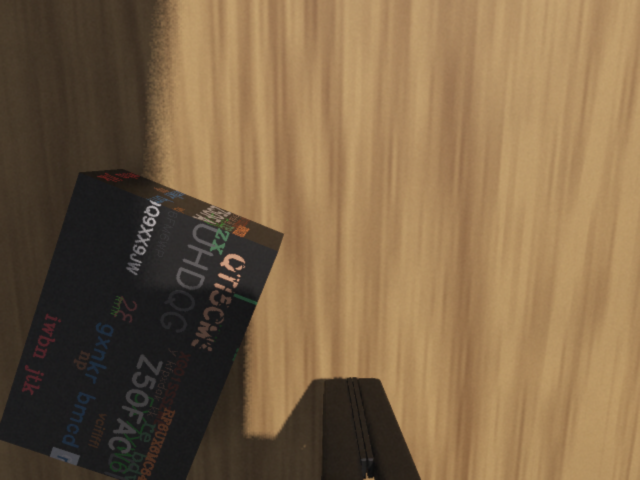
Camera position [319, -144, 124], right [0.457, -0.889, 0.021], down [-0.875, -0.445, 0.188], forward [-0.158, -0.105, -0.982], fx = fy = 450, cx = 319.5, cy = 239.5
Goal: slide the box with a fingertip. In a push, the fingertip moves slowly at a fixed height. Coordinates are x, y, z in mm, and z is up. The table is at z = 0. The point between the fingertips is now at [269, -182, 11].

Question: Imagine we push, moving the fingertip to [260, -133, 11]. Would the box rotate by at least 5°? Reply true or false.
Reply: false

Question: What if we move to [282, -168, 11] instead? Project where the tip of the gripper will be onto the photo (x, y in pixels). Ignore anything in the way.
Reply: [327, 324]

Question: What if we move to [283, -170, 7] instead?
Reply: [333, 316]

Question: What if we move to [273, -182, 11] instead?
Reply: [358, 373]
